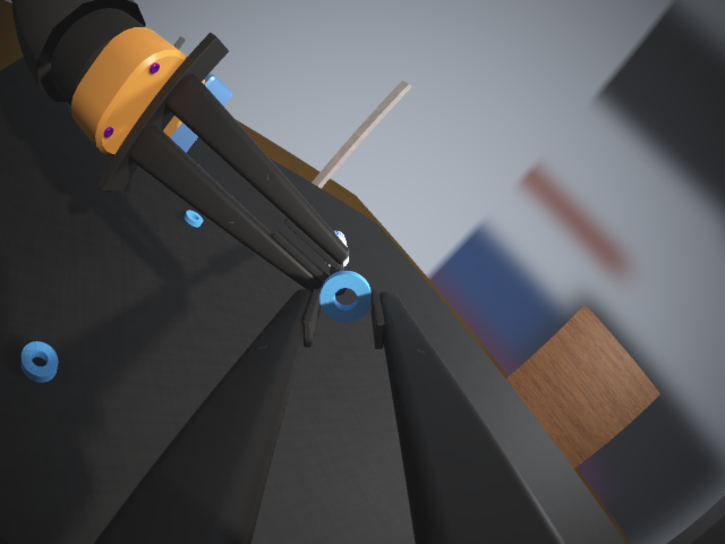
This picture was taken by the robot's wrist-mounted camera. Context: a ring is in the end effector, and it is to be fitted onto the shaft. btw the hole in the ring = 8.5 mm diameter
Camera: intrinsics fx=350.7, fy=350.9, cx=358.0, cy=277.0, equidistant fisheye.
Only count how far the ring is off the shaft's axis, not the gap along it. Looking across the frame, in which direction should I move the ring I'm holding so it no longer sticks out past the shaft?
To the left.
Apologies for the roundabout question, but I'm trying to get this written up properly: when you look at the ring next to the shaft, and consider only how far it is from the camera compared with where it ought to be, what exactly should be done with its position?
Move it closer to the camera
